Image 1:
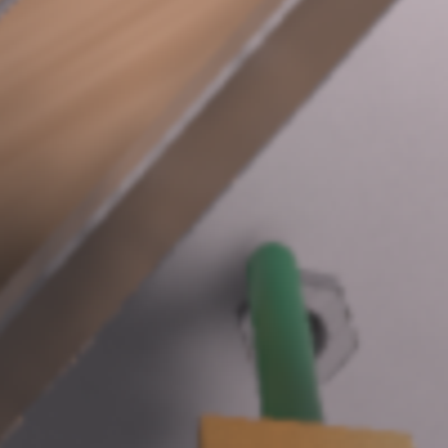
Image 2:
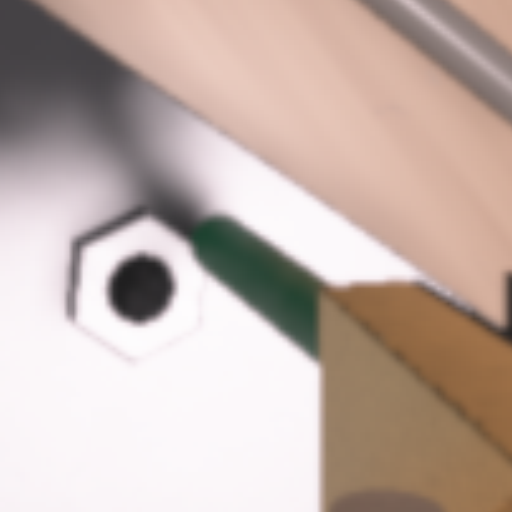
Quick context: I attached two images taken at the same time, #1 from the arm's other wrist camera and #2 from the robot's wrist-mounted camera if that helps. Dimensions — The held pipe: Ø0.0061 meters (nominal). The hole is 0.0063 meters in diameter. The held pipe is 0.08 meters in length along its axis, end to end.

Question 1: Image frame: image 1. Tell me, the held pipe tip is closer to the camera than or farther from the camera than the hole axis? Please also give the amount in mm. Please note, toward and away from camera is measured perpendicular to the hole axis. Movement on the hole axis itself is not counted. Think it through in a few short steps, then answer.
Image 1: leading end at (272, 268), hole at (298, 336)
Image 2: leading end at (219, 244), hole at (141, 288)
Let g be the gap along the axis, d the offset away from image 1's camera, and s the offset to the right in image 1
s ≈ -2.1 mm
In image 1 it looks -7.4 mm out along the axis: 0.45 g + 0.89 d + 0.01 s = -7.4
In image 2 it looks 2.5 mm out along the axis: 0.34 g - 0.49 d + 0.8 s = 2.5
Solving: g = 0.2 mm, d = -8.4 mm
So: closer, 8.4 mm
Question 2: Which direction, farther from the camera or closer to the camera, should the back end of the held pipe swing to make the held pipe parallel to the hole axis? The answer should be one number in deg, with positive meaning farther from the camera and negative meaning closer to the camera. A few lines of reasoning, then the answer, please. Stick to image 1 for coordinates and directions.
Leading end at (272, 268)
30 mm back along its center line: (290, 404)
If it were straight, that would be at (286, 409)
The difference has a component of 4.9 px closer to the camera
At about 10.22 px/mm, that's 4.9 / 10.22 = 0.5 mm
Its back end leans asin(0.5 / 30) = 1° that way, so its leading end points farther from the camera
So: 1
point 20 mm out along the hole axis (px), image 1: (310, 433)
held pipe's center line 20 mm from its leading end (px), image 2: (291, 298)
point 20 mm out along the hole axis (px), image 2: (199, 347)
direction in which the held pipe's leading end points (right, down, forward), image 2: [-0.25, -0.02, 0.97]
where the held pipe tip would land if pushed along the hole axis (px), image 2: (219, 244)
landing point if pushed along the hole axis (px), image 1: (272, 267)
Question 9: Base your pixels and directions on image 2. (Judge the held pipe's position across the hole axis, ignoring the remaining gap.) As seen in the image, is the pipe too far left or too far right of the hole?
Too far right
